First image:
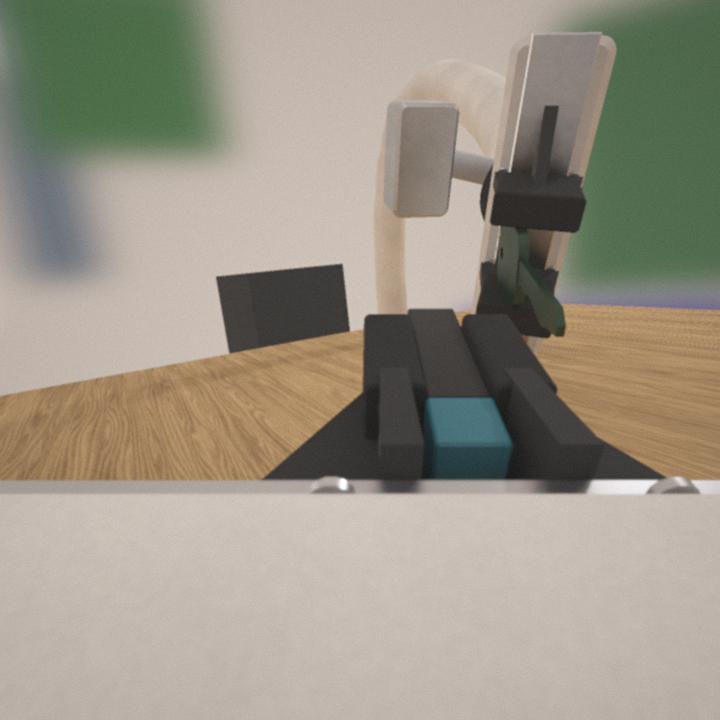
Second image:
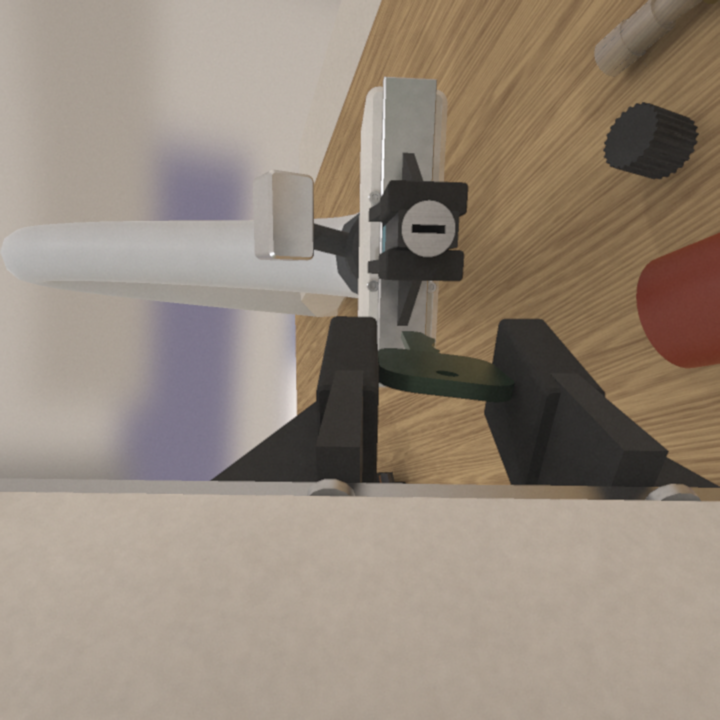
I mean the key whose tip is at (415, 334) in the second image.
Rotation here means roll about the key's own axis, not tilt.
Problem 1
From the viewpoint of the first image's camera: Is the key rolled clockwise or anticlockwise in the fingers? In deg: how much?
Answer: 6 degrees anticlockwise
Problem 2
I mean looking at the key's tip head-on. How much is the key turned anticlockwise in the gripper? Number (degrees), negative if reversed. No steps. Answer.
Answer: 6
